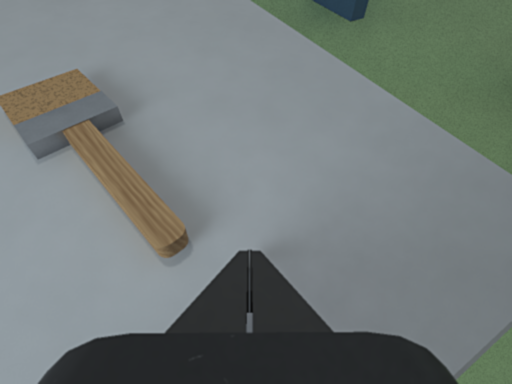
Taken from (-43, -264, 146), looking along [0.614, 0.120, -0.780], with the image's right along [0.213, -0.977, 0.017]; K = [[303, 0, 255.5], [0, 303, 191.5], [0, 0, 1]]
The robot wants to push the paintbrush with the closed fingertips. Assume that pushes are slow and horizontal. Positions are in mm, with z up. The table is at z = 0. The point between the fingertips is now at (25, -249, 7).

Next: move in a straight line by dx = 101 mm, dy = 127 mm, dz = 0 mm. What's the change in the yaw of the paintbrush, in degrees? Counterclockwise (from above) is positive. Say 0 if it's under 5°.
9

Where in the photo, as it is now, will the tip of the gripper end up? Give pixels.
(115, 104)

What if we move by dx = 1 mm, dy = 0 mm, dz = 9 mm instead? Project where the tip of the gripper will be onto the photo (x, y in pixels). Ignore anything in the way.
(250, 248)
